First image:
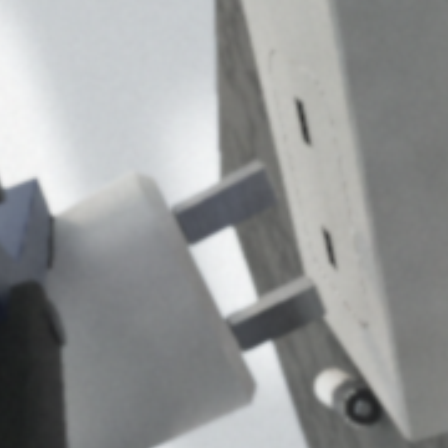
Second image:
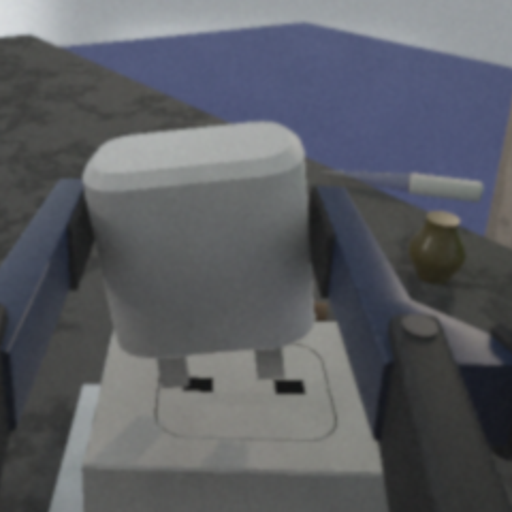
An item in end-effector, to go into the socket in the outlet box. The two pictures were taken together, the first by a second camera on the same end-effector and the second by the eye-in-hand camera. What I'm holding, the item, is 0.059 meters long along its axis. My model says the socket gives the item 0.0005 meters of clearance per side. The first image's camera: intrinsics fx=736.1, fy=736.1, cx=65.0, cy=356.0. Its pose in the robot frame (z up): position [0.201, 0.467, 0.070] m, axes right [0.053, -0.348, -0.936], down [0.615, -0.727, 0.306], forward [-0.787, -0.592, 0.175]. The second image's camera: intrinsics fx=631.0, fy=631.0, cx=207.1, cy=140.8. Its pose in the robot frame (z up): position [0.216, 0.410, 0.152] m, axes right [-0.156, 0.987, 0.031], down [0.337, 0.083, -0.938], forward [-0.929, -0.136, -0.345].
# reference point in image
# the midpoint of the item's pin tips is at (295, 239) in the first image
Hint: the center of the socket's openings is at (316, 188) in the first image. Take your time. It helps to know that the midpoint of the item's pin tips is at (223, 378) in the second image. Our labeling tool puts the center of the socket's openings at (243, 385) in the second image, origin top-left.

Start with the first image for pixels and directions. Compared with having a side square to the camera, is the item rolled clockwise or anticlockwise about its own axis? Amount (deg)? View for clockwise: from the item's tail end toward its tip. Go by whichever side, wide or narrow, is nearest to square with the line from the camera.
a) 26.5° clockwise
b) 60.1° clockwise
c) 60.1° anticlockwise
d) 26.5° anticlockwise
a

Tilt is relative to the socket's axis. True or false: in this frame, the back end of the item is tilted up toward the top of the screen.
False

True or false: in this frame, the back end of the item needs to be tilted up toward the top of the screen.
True

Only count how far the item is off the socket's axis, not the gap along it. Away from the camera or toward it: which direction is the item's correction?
Away from the camera.

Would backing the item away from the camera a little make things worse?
No

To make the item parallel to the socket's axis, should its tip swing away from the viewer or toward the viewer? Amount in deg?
Away, 1.4°

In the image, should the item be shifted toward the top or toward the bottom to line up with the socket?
Toward the top

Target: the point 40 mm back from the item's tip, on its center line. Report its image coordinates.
(76, 349)

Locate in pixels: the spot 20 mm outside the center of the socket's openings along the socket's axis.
(196, 230)

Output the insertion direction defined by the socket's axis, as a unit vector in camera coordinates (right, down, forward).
[0.94, -0.31, -0.18]

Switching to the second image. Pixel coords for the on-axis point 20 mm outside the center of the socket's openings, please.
(248, 315)

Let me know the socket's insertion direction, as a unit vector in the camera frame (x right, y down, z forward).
[-0.03, 0.94, 0.35]

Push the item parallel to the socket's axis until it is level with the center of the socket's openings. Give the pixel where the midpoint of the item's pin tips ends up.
(222, 398)

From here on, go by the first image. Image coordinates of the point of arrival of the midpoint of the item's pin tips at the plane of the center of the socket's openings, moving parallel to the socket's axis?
(331, 227)

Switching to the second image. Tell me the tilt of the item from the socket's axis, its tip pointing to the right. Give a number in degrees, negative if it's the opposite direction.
8.2

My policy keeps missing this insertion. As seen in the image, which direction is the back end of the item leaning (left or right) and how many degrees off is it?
Left, 8.2 degrees

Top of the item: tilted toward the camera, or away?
Toward

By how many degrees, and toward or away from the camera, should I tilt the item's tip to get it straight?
2.8 degrees, toward the camera.

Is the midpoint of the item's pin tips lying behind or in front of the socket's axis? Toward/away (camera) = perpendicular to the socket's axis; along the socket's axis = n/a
In front

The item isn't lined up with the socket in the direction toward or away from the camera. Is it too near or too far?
Too near
